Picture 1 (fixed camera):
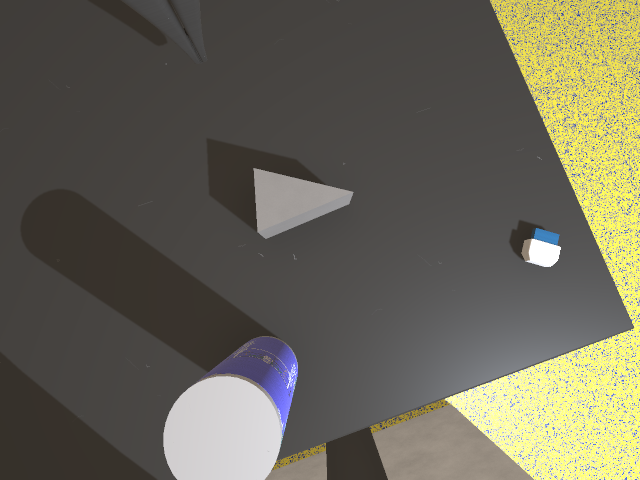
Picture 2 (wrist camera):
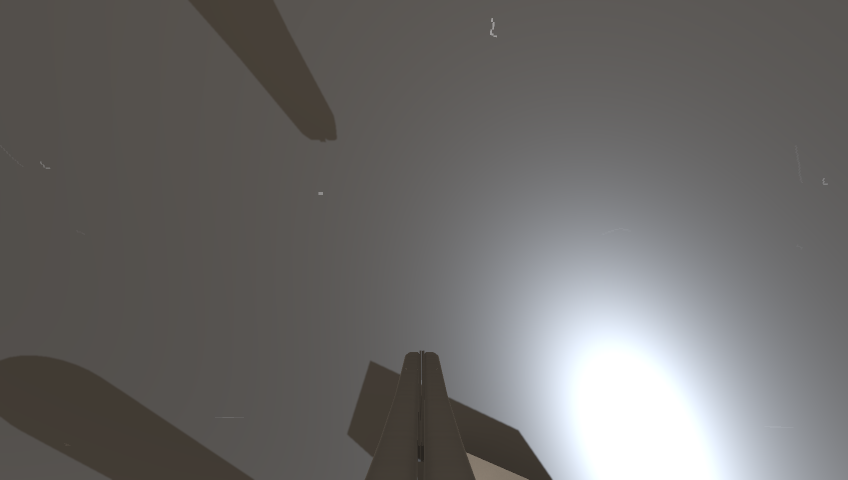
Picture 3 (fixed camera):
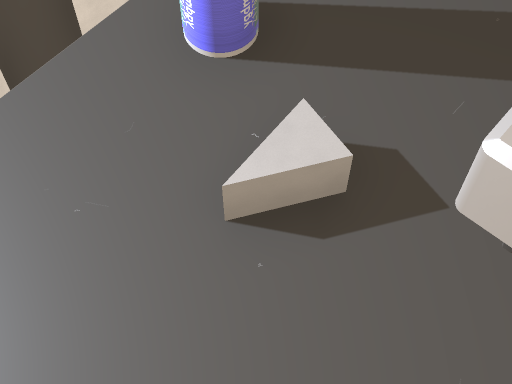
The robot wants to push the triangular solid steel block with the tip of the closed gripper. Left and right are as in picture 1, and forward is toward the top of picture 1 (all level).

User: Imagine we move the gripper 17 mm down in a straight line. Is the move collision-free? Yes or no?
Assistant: Yes
